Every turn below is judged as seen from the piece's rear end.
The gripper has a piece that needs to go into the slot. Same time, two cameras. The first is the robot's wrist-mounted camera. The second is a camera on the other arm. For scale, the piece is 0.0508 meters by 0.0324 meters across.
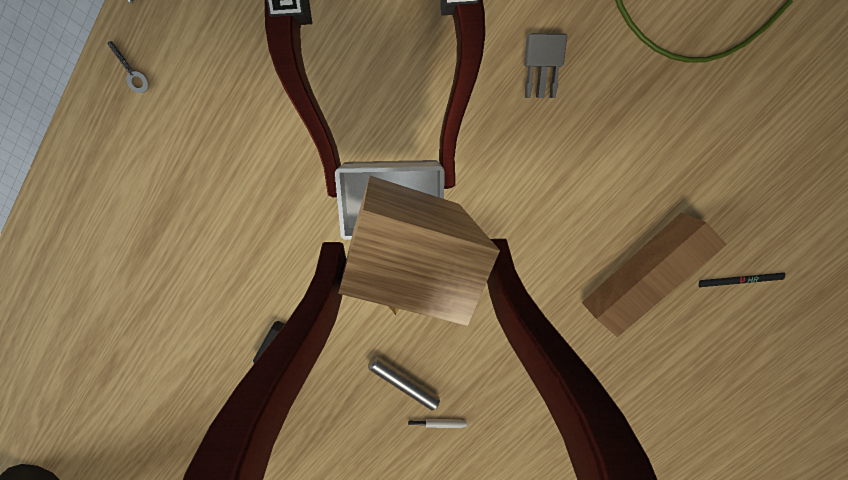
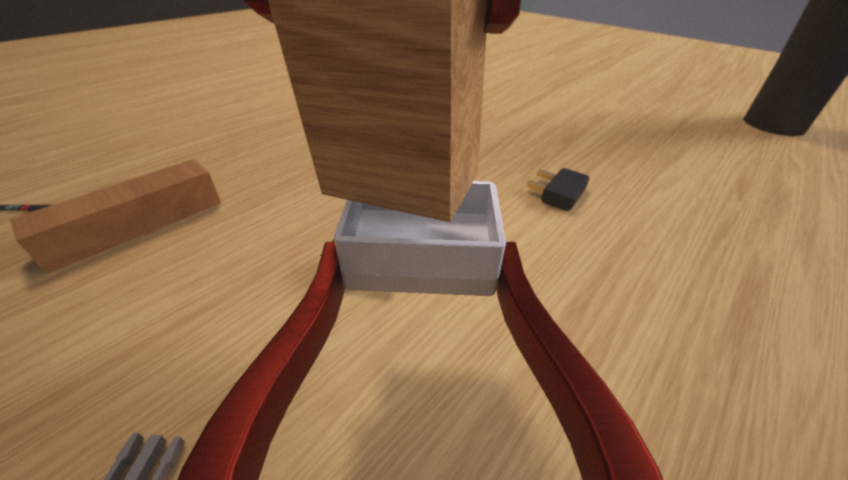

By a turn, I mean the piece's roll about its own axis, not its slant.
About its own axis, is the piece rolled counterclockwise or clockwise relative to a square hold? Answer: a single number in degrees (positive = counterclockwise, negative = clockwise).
-20
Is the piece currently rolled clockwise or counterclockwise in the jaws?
clockwise
